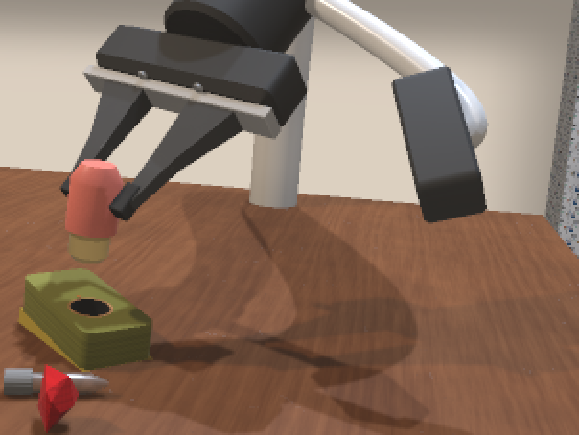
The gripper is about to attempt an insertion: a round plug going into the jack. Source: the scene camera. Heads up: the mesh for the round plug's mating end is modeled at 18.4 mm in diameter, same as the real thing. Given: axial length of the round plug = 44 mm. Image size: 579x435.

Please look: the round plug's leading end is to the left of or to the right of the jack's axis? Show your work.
Tip at (87, 258), jack at (90, 307)
Gap along the axis ≈ 24.5 mm
Pushed straight in, it lands at (82, 308)
Its miss has a component of 7.4 px to the left
Scale that way ≈ 2.18 px/mm
Offset = 7.4 / 2.18 = 3.4 mm
Answer: Left
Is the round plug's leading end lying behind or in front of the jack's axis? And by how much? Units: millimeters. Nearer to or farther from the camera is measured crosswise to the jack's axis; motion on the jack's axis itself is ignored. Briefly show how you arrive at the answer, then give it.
Tip at (87, 258), jack at (90, 307)
Gap along the axis ≈ 24.5 mm
Pushed straight in, it lands at (82, 308)
Its miss has a component of 2.3 px toward the viewer
Scale that way ≈ 0.91 px/mm
Offset = 2.3 / 0.91 = 2.5 mm
Answer: 2.5 mm in front
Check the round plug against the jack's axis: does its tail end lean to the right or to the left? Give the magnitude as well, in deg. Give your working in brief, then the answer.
Tip at (87, 258)
30 mm back along its center line: (95, 194)
If it were straight, that would be at (93, 195)
The difference has a component of 2.1 px to the right
At about 2.28 px/mm, that's 2.1 / 2.28 = 0.9 mm
Its tail end leans asin(0.9 / 30) = 2° that way, so its tip points to the left
Answer: 2 deg right
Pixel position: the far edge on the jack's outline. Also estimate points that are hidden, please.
(91, 299)
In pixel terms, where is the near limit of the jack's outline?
(89, 315)
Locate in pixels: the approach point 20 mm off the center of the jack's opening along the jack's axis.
(94, 266)
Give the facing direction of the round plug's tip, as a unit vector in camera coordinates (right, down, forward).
[-0.12, 0.96, 0.25]
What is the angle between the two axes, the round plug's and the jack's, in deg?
2
